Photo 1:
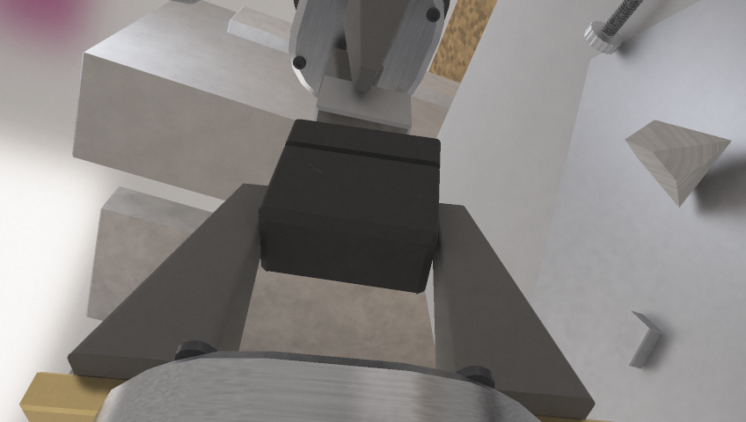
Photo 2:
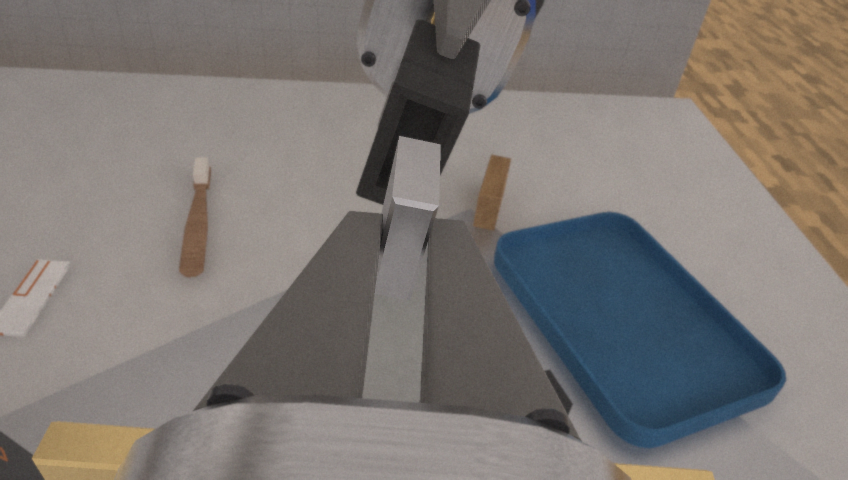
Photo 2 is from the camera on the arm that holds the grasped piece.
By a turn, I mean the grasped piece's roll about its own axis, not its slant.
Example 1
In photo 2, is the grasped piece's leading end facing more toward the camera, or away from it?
away

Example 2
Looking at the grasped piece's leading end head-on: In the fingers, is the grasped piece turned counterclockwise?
yes

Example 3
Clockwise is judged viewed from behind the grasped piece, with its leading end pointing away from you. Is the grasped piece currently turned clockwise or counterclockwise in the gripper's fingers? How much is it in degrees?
clockwise, 8°

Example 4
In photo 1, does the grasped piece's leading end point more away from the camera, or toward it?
toward

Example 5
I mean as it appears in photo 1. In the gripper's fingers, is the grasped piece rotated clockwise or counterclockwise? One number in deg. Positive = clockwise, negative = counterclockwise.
-8
